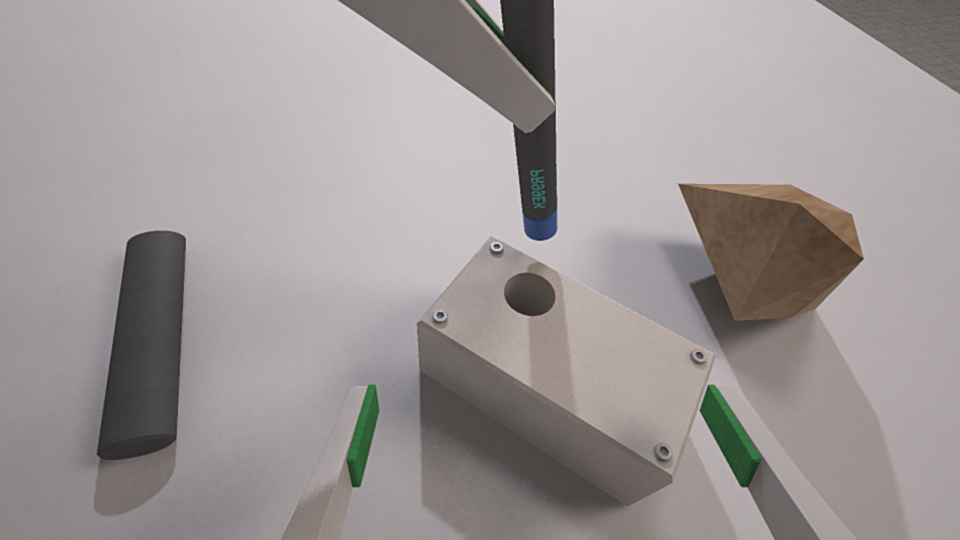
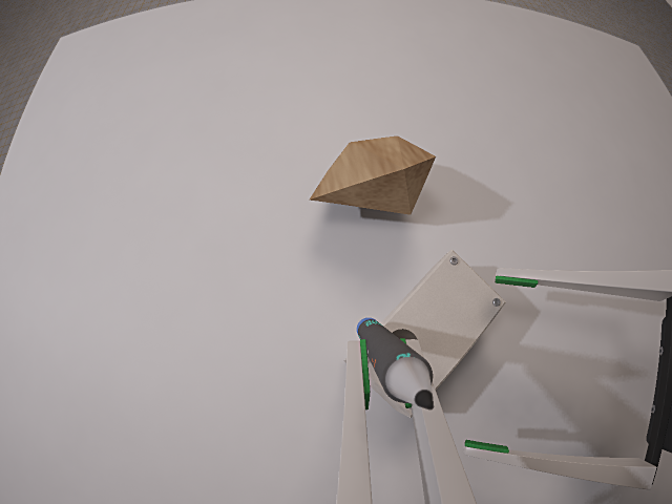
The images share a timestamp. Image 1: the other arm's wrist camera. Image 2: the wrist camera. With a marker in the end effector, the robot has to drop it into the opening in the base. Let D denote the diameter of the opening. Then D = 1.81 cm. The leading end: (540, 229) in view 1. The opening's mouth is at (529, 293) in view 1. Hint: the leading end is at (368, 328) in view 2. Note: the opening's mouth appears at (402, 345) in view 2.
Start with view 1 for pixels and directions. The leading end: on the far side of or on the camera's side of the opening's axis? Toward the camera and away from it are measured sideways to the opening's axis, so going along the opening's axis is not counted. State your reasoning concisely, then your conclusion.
View 1: leading end at (540, 229), opening at (529, 293)
View 2: leading end at (368, 328), opening at (402, 345)
Let g be the gap along the axis, d the offset away from view 1's camera, and s the offset to the right in view 1
s ≈ -2.5 mm
In view 1 it looks 22.9 mm out along the axis: 0.58 g + 0.82 d + 0.01 s = 22.9
In view 2 it looks -14.4 mm out along the axis: 0.24 g - 0.71 d + 0.66 s = -14.4
Solving: g = 9.6 mm, d = 21.2 mm
Answer: far side
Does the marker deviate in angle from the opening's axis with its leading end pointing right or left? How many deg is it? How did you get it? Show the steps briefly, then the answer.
Leading end at (540, 229)
50 mm back along its center line: (533, 107)
If it were straight, that would be at (575, 106)
The difference has a component of 39.8 px left
At about 3.73 px/mm, that's 39.8 / 3.73 = 10.7 mm
Its back end leans asin(10.7 / 50) = 12° that way, so its leading end points right
Answer: right, 12°
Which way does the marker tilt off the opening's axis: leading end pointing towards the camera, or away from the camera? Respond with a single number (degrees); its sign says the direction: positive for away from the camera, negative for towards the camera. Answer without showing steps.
4
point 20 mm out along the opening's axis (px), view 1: (540, 258)
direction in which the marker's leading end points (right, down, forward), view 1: [0.15, 0.59, 0.80]
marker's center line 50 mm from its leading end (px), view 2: (380, 344)
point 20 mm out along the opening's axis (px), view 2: (411, 342)
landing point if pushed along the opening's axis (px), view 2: (365, 330)
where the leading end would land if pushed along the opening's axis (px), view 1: (536, 247)
